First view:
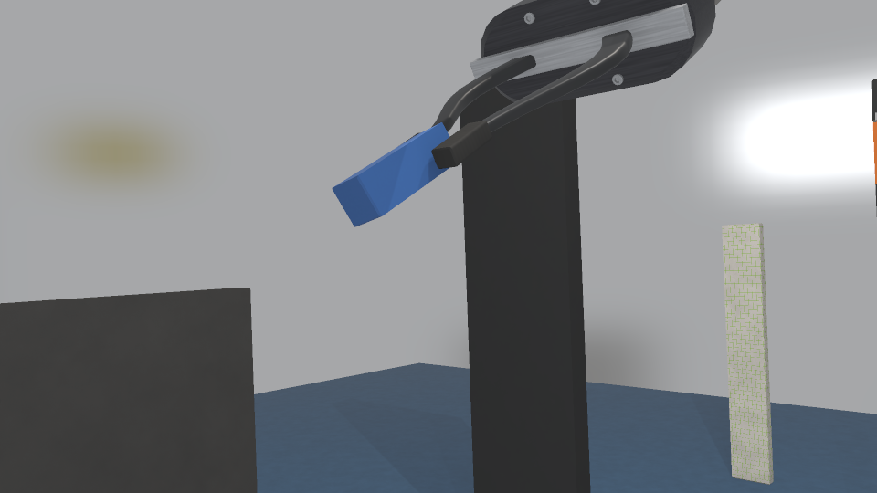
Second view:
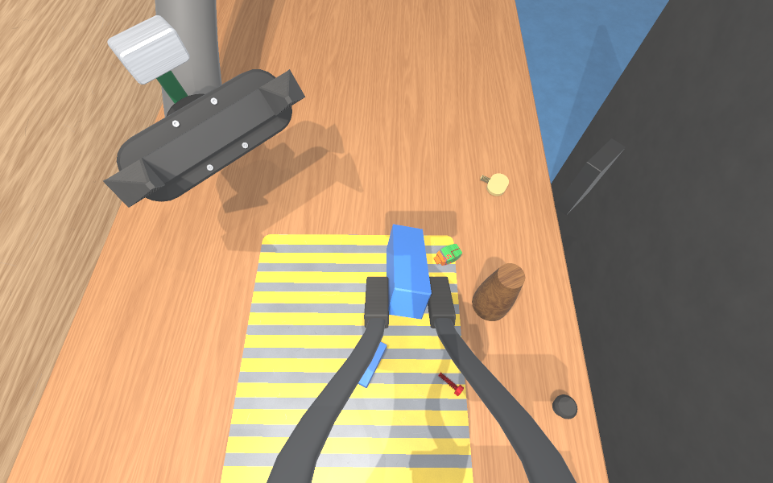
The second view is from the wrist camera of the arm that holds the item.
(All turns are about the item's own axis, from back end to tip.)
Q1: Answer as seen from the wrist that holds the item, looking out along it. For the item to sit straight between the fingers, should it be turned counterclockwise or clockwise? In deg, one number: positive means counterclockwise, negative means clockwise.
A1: 12
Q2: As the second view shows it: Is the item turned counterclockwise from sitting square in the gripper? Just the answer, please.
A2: No
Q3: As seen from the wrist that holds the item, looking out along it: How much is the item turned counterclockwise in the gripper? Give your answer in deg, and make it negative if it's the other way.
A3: -12
